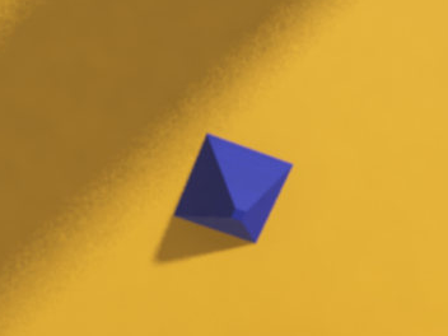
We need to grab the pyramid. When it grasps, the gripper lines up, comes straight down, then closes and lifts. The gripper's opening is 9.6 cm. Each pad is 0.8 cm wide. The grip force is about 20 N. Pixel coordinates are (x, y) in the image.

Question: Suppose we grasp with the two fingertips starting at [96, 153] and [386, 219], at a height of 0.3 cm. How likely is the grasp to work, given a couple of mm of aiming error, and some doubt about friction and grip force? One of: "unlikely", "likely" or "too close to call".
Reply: too close to call
